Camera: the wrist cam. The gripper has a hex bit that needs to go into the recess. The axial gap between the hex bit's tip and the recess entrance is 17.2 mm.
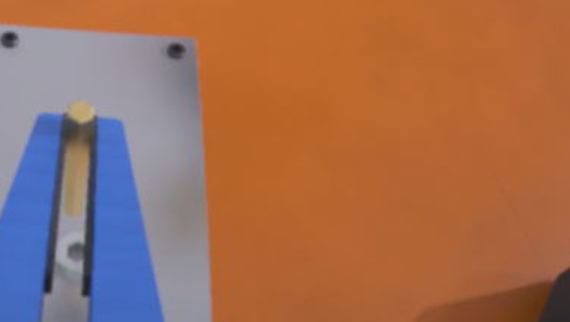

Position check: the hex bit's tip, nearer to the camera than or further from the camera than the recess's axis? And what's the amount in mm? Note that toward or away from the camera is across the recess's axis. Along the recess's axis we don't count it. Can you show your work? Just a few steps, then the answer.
Tip at [73, 208], recess at [77, 251]
Gap along the axis ≈ 17.2 mm
Pushed straight in, it lands at [72, 243]
Its miss has a component of 7.4 px further from the camera
Scale that way ≈ 4.67 px/mm
Offset = 7.4 / 4.67 = 1.6 mm
Final answer: Further, 1.6 mm
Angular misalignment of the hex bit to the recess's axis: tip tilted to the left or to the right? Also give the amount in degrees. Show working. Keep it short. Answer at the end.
Tip at [73, 208]
30 mm back along its center line: [80, 116]
If it were straight, that would be at [74, 115]
The difference has a component of 5.4 px to the right
At about 7.72 px/mm, that's 5.4 / 7.72 = 0.7 mm
Its upper end leans asin(0.7 / 30) = 1° that way, so its tip points to the left
Final answer: Left, 1°
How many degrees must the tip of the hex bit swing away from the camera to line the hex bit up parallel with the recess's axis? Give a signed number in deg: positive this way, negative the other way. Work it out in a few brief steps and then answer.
If it were straight, the hex bit would be seen about 24° from end-on
It's seen about 24° from end-on
Its upper end leans 24 - 24 = 0°
Final answer: 0
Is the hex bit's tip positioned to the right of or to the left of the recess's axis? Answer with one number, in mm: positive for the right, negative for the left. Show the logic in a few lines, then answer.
Tip at [73, 208], recess at [77, 251]
Gap along the axis ≈ 17.2 mm
Pushed straight in, it lands at [72, 243]
Its miss has a component of 4.8 px to the left
Scale that way ≈ 5.2 px/mm
Offset = 4.8 / 5.2 = 0.9 mm
Final answer: -0.9
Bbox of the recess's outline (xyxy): [67, 241, 87, 260]
